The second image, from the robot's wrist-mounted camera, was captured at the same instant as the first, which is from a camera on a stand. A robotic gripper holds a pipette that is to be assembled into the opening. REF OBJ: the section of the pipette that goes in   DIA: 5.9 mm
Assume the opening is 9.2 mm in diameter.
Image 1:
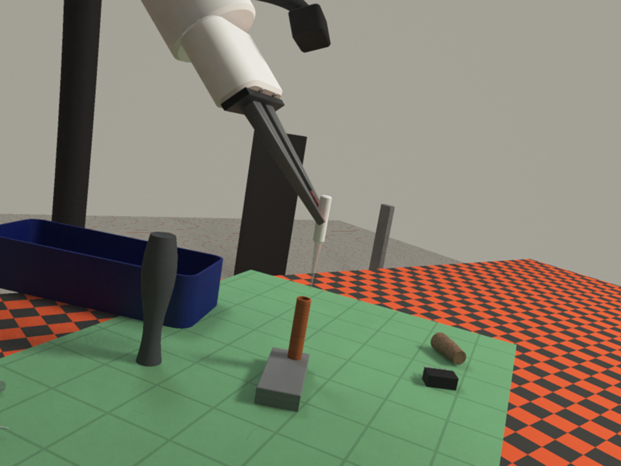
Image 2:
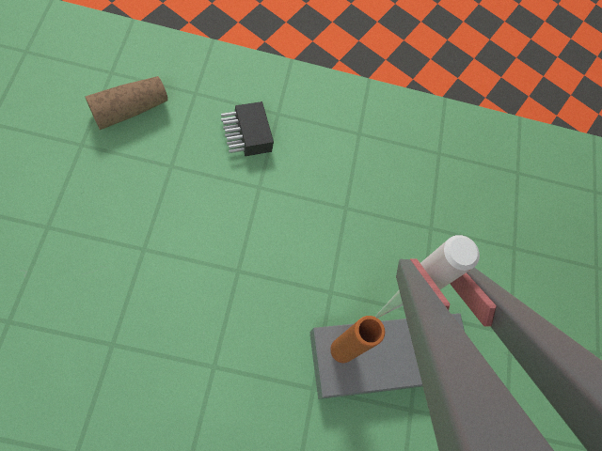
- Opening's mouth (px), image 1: (304, 298)
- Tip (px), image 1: (310, 288)
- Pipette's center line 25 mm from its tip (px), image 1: (315, 259)
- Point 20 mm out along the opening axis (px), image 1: (308, 274)
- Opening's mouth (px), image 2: (370, 330)
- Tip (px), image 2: (376, 316)
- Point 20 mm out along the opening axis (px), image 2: (384, 320)
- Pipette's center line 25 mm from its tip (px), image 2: (397, 301)
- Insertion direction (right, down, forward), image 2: [-0.14, 0.36, 0.92]
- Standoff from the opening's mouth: 9.0 mm
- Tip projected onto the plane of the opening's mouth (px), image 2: (370, 321)
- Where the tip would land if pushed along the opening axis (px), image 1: (308, 299)
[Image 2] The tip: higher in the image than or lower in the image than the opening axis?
Higher
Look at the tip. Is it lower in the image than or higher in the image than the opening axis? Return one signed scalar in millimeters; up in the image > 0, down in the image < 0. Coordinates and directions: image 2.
3.5
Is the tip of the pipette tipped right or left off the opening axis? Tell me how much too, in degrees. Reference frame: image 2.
1 degree left
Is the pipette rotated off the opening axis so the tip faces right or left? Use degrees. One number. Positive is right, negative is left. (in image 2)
-1
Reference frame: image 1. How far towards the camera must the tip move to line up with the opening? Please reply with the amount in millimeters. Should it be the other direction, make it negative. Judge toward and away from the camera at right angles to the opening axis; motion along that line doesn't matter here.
-0.8
